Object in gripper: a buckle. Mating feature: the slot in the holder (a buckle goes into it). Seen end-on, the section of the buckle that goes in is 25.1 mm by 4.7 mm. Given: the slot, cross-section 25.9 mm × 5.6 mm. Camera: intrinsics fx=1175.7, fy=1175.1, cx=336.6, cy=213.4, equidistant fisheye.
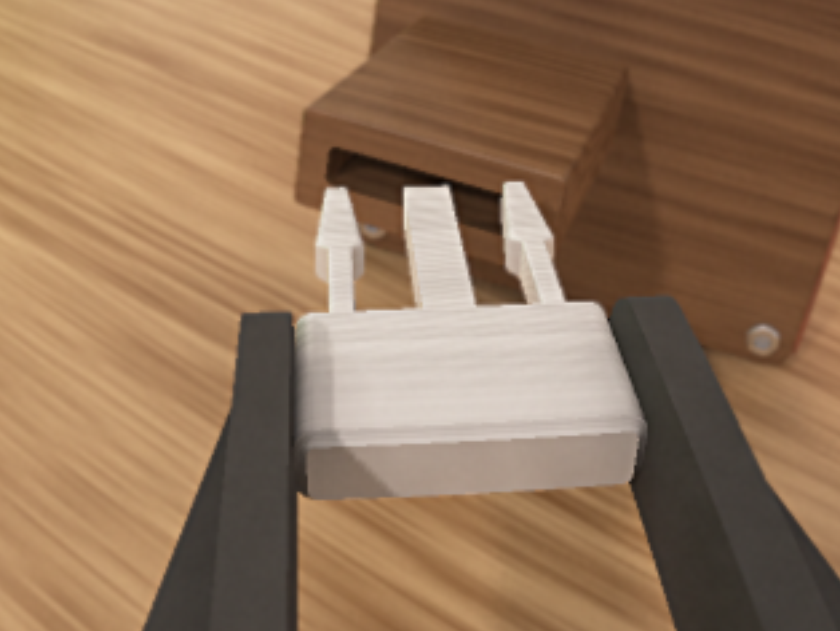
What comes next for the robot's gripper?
Swing the buckle's back end 24 degrees to the left and 3 degrees toward the top of the picture, pivoting on its leading end. Twist it 8 degrees clockwise, as seen from its back end. Move the buckle 4.2 mm to the left and 4.2 mm toward the bottom of the picture. Then push it straight in.
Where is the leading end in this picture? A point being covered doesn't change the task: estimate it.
(425,203)
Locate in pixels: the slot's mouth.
(422,191)
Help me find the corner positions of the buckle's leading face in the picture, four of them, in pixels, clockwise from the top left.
(325,188), (524,181), (522,218), (326,224)
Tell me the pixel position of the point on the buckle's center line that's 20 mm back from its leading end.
(443,299)
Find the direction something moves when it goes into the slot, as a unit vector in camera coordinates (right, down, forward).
[0.39, -0.40, 0.83]
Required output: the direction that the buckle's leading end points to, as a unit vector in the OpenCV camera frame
[-0.02, -0.48, 0.88]
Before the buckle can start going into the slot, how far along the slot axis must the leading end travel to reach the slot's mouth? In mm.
11.6 mm
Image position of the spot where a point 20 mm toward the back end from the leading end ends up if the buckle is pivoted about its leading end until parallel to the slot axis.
(360,282)
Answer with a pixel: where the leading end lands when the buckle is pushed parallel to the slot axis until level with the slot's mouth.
(456,166)
